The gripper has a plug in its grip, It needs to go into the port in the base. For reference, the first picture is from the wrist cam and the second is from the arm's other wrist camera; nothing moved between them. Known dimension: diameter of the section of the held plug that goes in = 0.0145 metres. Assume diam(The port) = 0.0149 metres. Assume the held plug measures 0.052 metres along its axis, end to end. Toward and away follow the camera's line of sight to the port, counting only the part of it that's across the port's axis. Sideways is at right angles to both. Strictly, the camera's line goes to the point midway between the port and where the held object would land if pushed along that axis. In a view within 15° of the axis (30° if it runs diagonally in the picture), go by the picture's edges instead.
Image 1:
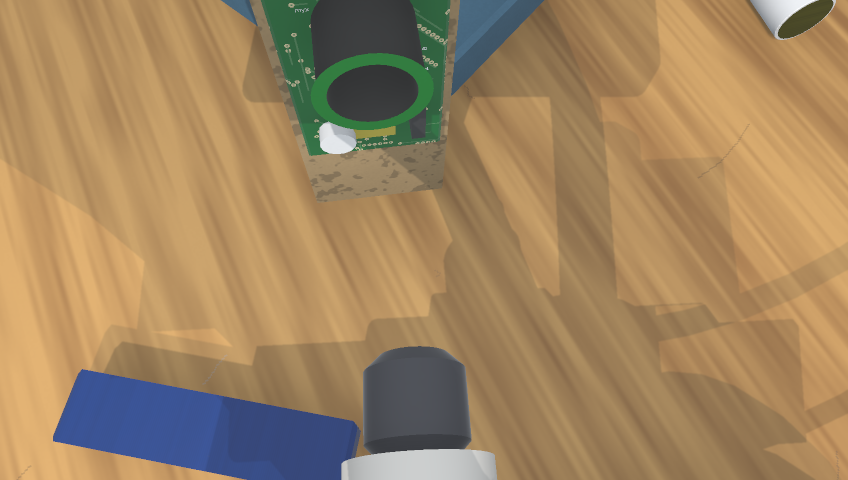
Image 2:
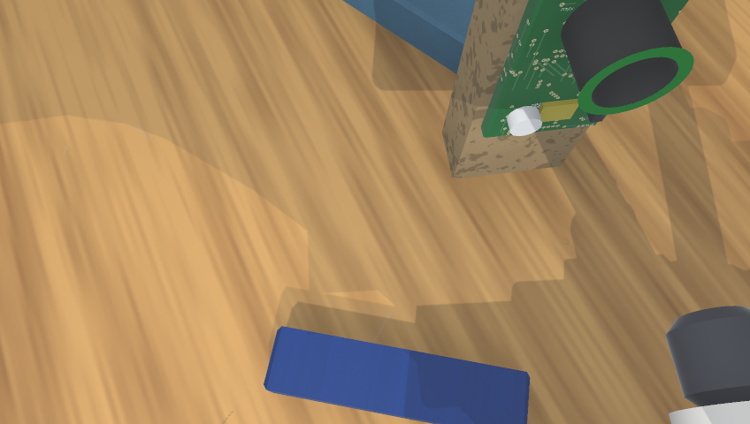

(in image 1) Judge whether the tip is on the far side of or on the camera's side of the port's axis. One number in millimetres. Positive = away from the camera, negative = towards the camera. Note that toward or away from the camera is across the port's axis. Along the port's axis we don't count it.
4.8

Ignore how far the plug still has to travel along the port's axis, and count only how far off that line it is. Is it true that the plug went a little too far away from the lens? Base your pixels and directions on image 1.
Yes

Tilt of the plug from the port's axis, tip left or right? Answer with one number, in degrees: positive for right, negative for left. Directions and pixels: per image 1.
5

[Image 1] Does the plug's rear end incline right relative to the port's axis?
no

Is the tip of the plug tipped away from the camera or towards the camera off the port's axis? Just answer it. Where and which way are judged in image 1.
away

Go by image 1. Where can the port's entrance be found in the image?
(373, 95)

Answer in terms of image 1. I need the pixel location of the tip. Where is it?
(413, 356)

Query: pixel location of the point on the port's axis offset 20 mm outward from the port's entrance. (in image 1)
(387, 205)

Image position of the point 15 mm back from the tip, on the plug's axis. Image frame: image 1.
(418, 468)

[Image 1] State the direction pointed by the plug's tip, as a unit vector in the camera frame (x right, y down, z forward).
[-0.05, -0.89, 0.46]

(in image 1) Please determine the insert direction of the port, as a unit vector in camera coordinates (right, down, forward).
[-0.14, -0.91, 0.38]

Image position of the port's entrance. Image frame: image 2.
(633, 83)

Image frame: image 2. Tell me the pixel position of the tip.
(710, 315)

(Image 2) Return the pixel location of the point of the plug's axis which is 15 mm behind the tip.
(745, 414)

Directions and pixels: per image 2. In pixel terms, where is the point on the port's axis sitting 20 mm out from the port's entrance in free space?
(672, 181)

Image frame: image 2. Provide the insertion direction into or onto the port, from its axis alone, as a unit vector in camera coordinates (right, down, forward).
[-0.14, -0.91, 0.38]

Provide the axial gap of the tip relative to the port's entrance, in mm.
42.0 mm

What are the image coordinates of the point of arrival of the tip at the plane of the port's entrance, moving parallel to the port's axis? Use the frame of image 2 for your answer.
(626, 98)

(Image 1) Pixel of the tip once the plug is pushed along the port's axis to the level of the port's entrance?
(380, 111)

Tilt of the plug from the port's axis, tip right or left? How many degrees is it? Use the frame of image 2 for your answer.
right, 2°

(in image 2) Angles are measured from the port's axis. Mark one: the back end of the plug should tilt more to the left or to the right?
right
